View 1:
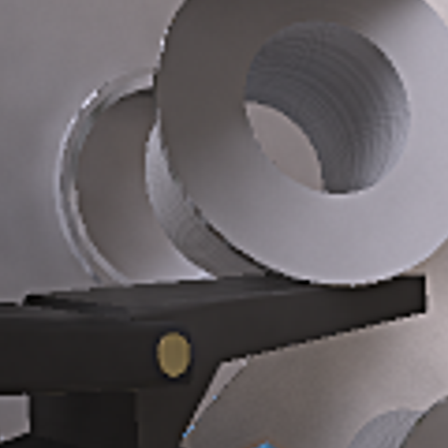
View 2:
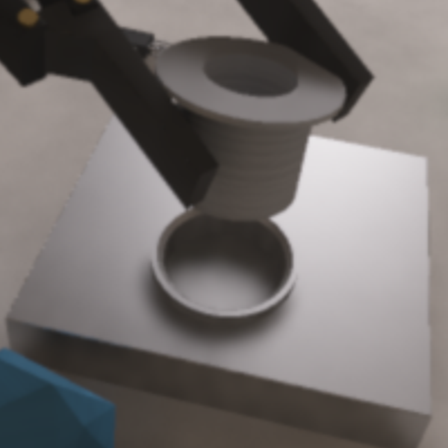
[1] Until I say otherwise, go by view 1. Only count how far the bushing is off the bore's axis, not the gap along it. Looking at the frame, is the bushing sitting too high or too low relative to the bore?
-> Too low
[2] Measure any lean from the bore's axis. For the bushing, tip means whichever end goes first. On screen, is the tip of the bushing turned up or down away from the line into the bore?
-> down
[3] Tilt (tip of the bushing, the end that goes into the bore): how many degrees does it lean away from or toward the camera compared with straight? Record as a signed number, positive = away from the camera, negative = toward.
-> 3°
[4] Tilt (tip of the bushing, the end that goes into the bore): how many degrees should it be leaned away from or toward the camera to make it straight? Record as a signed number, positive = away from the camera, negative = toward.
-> -3°
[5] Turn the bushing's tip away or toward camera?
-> toward
